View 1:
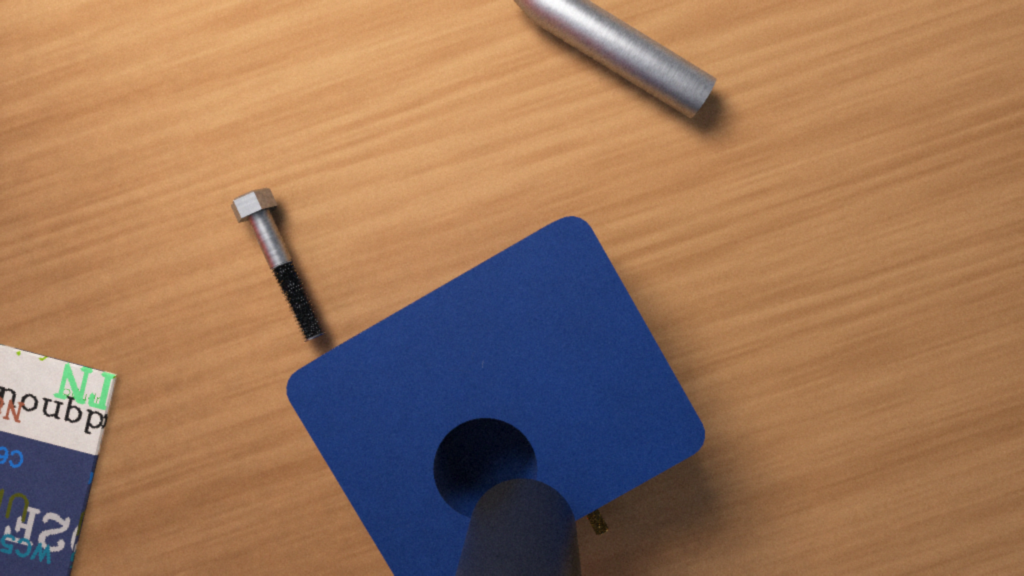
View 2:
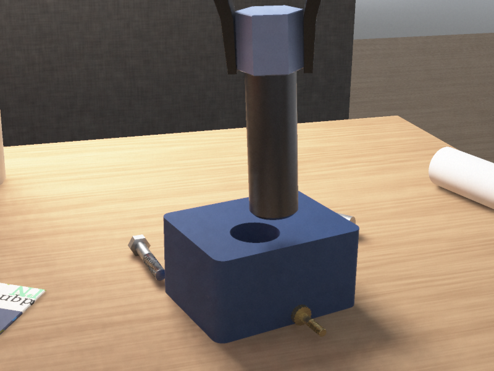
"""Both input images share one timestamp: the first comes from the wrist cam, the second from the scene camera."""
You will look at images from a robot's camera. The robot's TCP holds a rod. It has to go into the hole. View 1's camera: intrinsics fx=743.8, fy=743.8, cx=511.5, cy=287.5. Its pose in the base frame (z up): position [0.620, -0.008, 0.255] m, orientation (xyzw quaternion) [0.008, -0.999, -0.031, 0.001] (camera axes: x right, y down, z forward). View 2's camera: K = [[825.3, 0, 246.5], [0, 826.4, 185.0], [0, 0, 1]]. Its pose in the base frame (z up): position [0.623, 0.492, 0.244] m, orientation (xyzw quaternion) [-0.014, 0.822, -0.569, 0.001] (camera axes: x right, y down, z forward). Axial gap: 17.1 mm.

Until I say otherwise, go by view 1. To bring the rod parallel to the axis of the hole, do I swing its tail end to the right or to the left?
right

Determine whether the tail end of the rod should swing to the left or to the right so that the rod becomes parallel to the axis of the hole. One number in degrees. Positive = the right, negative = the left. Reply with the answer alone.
3

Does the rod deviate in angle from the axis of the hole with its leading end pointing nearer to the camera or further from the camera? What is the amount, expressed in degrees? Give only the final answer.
0°

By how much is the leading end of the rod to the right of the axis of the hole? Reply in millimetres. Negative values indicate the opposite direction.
10.5

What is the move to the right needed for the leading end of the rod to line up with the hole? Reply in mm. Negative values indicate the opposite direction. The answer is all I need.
-10.5
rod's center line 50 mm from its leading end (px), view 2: [271, 125]
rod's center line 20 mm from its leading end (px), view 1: [520, 561]
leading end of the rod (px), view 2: [273, 211]
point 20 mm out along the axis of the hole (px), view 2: [255, 200]
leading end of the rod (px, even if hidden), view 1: [523, 528]
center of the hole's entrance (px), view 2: [255, 232]
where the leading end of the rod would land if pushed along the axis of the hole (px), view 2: [273, 239]
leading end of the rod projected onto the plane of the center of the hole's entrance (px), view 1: [521, 504]
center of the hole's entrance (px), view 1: [485, 469]

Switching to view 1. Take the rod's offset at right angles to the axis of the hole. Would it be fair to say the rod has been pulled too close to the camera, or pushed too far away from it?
pushed
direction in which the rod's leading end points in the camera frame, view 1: [0.04, -0.06, 1.00]
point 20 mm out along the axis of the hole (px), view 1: [482, 493]

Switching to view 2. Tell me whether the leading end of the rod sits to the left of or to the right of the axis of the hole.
right

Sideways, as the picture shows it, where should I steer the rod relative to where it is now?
Further left
